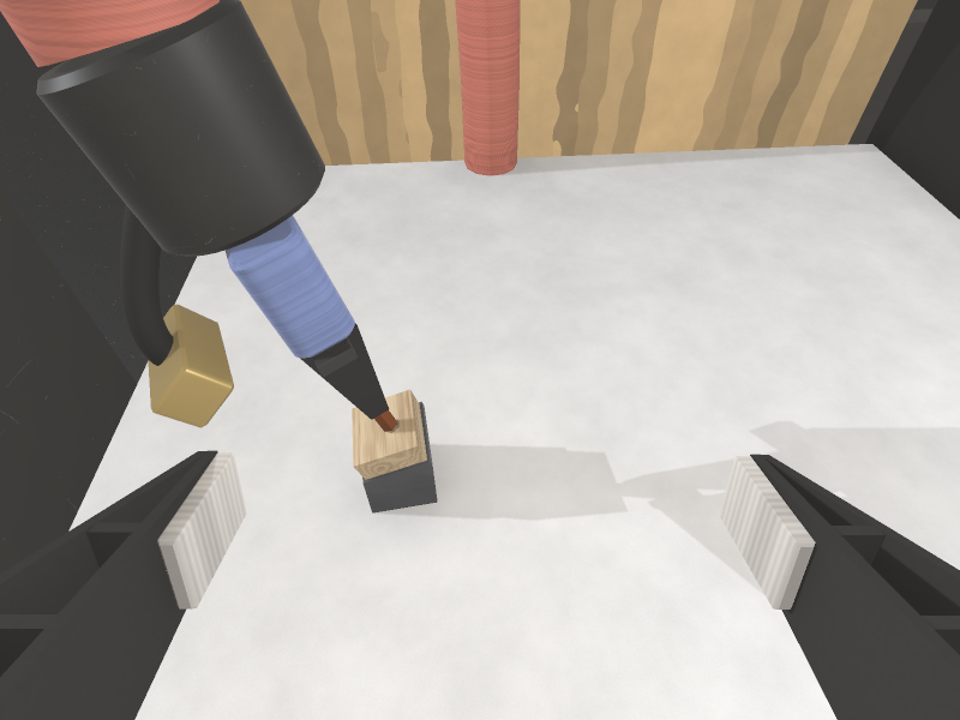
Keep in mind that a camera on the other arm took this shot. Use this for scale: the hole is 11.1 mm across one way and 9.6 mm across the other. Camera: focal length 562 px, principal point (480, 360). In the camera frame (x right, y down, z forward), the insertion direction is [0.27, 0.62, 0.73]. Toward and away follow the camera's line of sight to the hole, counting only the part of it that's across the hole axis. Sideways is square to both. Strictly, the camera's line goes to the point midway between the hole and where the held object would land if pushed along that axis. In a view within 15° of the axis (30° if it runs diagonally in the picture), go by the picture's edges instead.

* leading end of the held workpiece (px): (389, 424)
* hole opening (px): (391, 425)
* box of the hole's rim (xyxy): [384, 418, 399, 432]
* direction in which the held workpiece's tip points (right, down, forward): [0.32, 0.63, 0.71]
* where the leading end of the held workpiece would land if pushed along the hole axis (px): (391, 426)
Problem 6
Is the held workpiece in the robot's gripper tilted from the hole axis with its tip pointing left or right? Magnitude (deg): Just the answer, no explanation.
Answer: right, 1.6 degrees
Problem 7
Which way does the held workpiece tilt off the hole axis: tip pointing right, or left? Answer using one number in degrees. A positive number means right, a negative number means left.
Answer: 1.6
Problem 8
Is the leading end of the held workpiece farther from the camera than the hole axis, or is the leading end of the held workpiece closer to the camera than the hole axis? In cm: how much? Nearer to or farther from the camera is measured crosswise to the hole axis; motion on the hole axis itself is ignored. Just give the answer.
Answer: closer, 0.06 cm
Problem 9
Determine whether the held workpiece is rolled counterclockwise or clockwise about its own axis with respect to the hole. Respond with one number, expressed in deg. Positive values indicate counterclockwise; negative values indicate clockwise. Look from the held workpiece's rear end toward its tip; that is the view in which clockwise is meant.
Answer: 18.2
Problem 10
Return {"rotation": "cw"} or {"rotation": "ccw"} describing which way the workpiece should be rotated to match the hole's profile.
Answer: {"rotation": "cw"}
